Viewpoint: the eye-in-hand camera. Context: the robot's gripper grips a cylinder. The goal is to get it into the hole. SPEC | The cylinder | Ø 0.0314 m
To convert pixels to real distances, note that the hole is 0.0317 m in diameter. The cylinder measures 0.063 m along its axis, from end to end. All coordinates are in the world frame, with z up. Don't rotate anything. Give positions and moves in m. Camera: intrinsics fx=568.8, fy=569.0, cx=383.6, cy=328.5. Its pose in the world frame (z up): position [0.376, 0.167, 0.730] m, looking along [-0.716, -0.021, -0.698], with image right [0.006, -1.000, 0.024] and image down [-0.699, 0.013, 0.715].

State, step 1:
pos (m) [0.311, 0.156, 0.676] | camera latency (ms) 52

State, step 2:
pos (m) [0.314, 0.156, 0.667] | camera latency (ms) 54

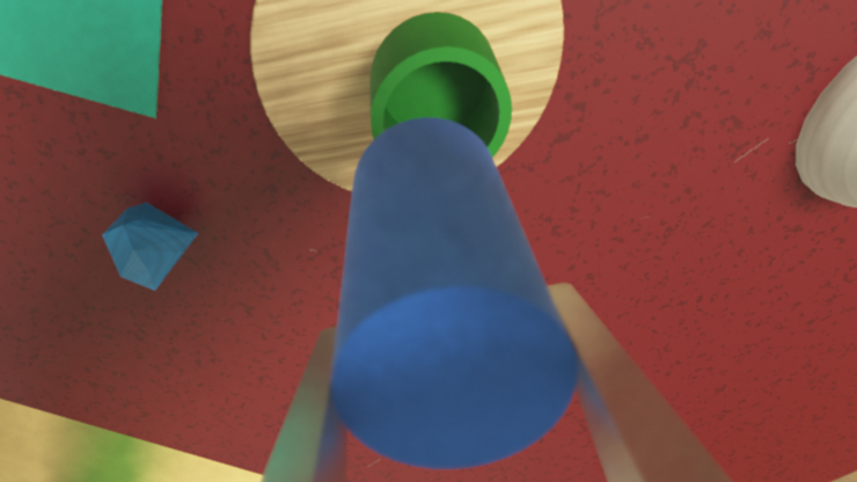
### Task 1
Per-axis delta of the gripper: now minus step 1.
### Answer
[0.003, 0.000, -0.009]
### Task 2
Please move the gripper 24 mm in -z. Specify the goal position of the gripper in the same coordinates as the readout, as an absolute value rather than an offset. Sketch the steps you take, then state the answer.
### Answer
Now at [0.314, 0.156, 0.667]
Move by [0.000, 0.000, -0.024]
x: 0.314 + 0.000 = 0.314
y: 0.156 + 0.000 = 0.156
z: 0.667 - 0.024 = 0.643
=> [0.314, 0.156, 0.643]
